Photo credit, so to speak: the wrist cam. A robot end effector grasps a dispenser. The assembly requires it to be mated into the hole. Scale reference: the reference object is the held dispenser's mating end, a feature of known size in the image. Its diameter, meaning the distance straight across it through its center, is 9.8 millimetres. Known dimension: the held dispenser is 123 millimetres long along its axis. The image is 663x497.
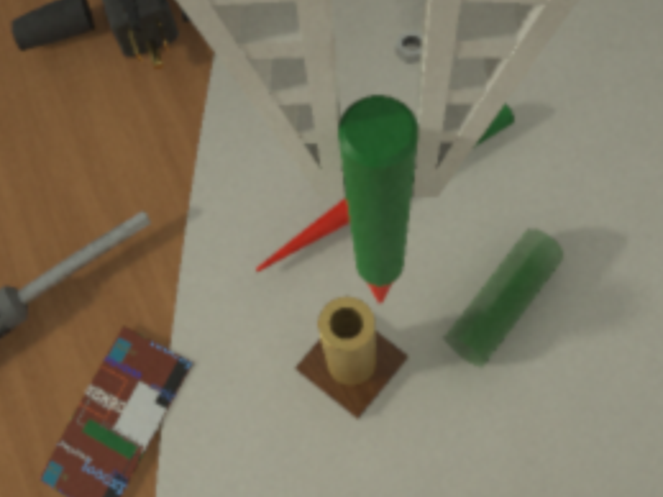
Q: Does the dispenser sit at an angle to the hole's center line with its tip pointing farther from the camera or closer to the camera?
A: farther

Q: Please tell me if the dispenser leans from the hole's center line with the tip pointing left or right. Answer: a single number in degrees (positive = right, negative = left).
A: 1
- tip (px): (380,300)
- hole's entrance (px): (346,323)
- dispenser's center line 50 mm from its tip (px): (379,257)
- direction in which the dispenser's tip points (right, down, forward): [0.00, 0.08, 1.00]

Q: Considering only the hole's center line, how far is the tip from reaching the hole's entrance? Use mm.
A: Unclear from this far: about 8 to 34 mm. A closer look would settle it.
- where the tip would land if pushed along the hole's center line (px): (380,318)
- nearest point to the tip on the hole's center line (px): (343,305)
